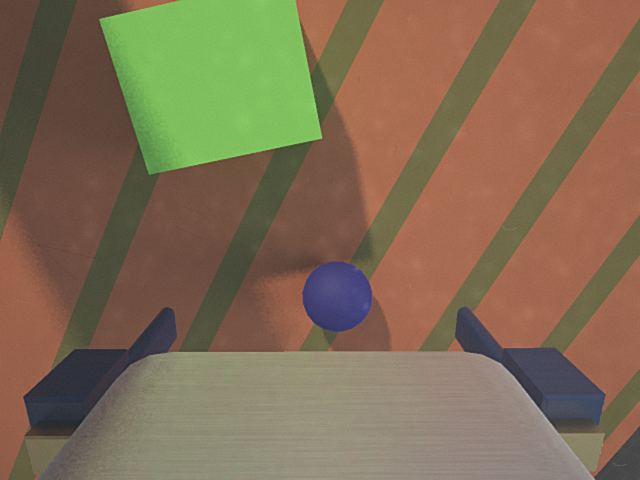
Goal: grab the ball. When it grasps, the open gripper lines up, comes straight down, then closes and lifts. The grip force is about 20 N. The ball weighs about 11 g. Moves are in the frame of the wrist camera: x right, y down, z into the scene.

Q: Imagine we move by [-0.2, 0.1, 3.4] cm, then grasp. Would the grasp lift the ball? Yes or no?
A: Yes

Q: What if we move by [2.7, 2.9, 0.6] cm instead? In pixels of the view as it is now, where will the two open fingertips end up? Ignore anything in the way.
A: [249, 392] and [517, 391]

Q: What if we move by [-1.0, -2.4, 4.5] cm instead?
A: [188, 255] and [404, 255]
